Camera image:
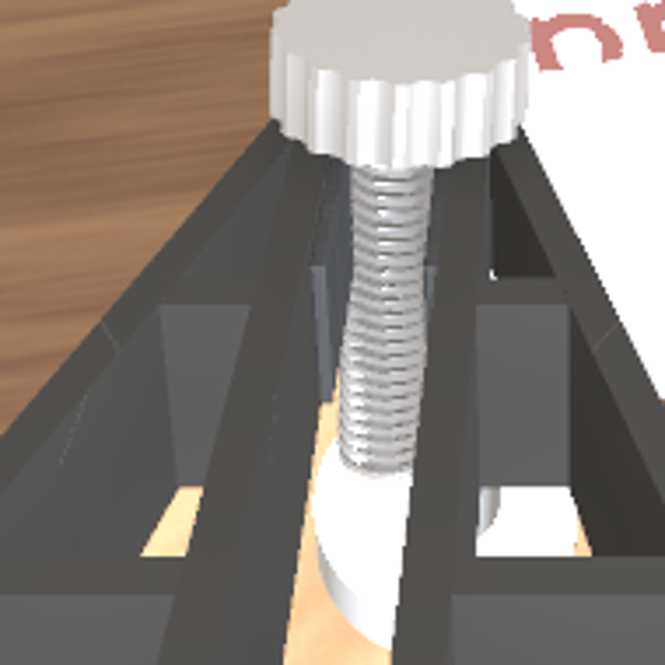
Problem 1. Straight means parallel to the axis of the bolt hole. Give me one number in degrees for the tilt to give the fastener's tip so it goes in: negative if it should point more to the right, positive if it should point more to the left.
-3°

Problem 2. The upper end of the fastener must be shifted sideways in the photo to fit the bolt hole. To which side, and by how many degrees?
Left, 3°

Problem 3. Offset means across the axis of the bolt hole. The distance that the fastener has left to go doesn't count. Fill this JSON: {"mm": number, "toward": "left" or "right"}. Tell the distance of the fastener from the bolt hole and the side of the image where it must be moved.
{"mm": 4.9, "toward": "right"}

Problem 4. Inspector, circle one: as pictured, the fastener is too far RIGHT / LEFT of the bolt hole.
Left

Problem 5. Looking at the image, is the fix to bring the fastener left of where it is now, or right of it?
The fix is to bring it right.

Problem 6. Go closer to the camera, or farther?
Farther.

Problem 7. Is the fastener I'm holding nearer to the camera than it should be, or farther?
It's nearer than it should be.

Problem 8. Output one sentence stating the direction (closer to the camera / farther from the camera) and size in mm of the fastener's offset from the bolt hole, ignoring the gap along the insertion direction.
The fastener is 0.7 mm closer to the camera.

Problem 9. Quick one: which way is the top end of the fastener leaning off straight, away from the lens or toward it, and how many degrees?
Away from the lens, 23°
